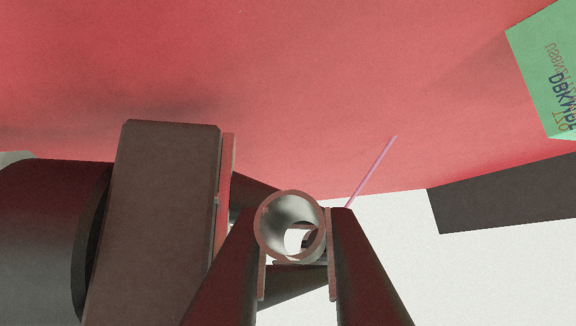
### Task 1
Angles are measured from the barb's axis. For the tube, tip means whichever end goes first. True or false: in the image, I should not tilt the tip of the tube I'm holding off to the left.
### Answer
False
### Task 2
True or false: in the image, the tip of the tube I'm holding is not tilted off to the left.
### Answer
True
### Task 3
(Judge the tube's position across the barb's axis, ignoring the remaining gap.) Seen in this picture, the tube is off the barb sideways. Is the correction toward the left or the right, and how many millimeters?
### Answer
Toward the right, 10 mm
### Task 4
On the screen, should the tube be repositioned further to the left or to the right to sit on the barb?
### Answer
It should be repositioned further to the right.
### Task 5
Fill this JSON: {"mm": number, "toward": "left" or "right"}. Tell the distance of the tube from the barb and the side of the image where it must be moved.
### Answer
{"mm": 10, "toward": "right"}
